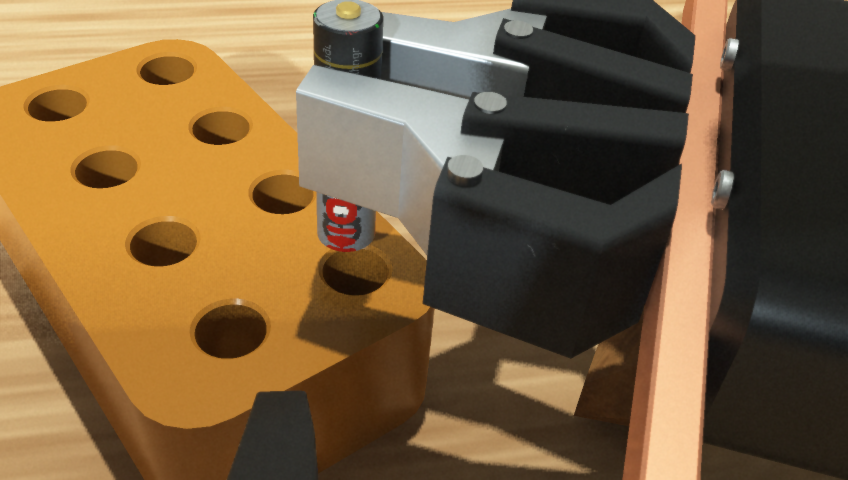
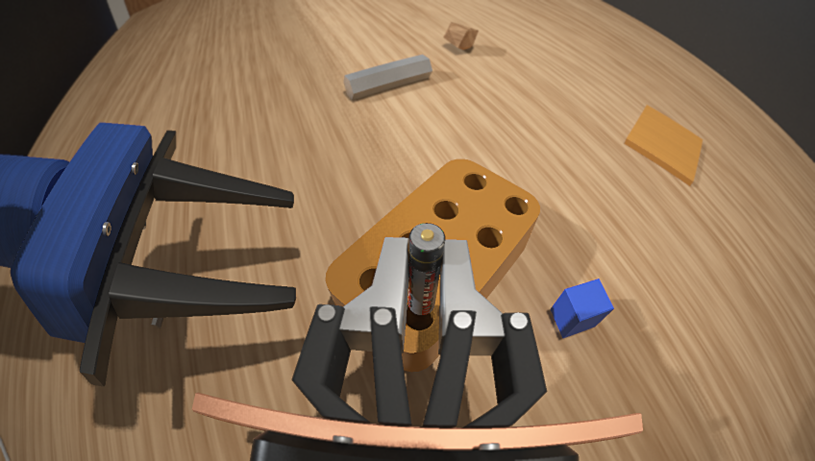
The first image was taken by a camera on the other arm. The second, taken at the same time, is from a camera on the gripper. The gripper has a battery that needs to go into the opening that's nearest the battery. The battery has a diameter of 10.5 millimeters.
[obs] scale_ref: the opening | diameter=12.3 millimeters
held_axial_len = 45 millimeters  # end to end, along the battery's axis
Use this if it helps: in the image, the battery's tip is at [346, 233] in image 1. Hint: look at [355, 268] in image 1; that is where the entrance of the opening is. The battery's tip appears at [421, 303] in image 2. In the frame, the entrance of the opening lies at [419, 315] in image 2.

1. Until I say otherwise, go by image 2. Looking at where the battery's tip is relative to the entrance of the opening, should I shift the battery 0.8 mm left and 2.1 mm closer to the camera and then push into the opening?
Yes. It's already straight, so go ahead.
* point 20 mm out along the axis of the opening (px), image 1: [357, 186]
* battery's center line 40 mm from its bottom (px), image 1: [348, 38]
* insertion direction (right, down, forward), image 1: [-0.07, 0.72, 0.69]
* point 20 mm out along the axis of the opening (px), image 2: [419, 293]
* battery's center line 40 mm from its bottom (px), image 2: [426, 244]
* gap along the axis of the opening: 7.6 mm
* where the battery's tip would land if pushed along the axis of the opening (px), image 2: [421, 311]
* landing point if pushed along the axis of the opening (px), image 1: [345, 263]

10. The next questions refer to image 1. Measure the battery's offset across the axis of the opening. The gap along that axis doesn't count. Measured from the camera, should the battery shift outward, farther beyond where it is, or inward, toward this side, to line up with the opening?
Inward

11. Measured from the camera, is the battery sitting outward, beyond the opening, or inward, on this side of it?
Outward
